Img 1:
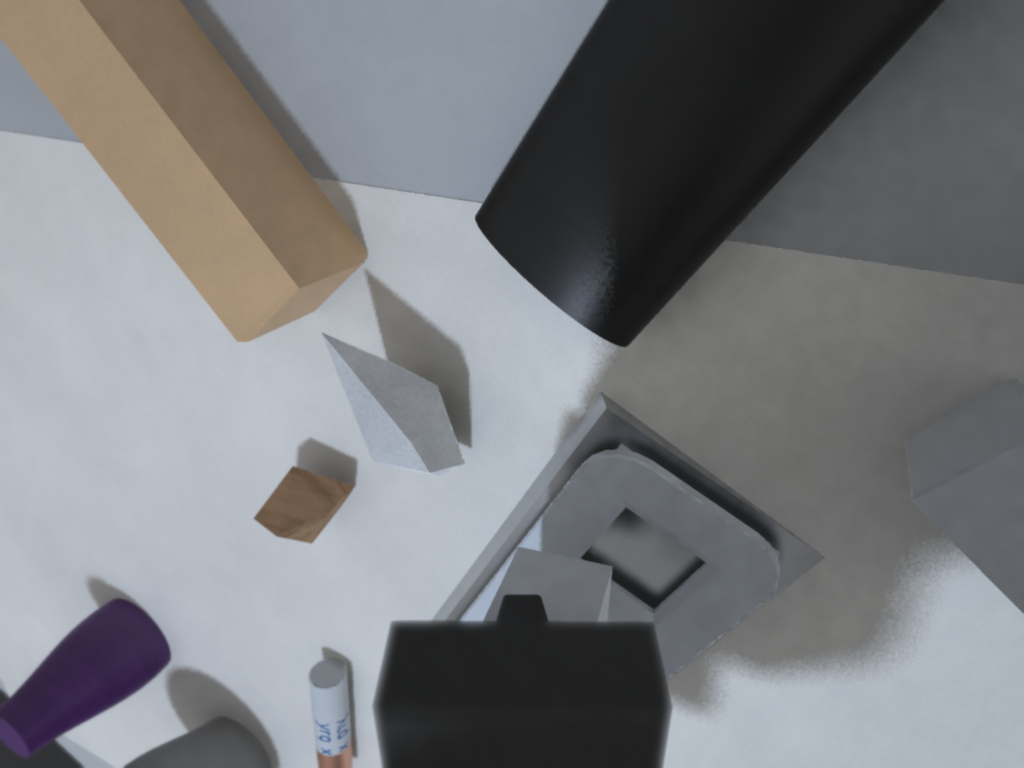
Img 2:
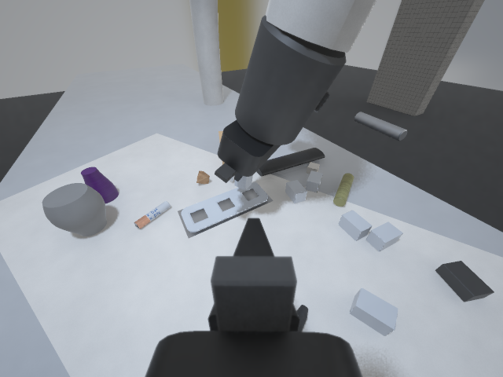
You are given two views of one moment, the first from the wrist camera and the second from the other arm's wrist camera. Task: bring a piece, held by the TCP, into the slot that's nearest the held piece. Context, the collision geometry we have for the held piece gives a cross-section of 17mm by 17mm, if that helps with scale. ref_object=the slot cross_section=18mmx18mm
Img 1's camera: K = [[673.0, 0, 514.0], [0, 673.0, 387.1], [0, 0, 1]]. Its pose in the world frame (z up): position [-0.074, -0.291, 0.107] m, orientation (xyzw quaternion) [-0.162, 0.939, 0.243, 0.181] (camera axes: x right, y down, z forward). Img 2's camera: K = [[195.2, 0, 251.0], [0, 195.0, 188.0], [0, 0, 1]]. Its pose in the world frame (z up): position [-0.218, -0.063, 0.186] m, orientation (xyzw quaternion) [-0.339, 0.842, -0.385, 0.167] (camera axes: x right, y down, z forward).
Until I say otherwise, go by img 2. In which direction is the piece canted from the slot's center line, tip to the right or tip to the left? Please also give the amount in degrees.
left, 4.4°
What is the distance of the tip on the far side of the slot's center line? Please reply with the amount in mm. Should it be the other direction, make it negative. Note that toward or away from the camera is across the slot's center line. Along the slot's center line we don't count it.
6.0
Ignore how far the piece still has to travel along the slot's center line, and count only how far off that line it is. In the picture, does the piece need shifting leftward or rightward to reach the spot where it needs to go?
It needs shifting rightward.
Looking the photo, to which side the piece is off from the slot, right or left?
Left
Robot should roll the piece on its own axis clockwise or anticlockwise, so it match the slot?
clockwise
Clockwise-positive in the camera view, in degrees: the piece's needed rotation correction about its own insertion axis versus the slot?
28.5°
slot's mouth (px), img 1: (638, 565)
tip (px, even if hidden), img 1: (563, 591)
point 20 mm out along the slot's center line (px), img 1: (613, 645)
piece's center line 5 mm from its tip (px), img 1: (556, 610)
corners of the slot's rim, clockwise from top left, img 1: (624, 510), (706, 567), (652, 617), (576, 564)
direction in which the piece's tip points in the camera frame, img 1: [0.30, -0.41, 0.86]
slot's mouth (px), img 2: (250, 193)
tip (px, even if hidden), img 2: (243, 184)
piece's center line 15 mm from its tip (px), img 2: (243, 176)
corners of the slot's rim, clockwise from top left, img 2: (241, 192), (252, 187), (259, 195), (247, 200)
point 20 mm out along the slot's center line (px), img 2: (250, 183)
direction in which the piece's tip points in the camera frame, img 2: [-0.09, 0.72, 0.69]
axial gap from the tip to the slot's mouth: 11.3 mm
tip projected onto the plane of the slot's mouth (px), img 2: (243, 190)
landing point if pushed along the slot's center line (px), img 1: (580, 551)
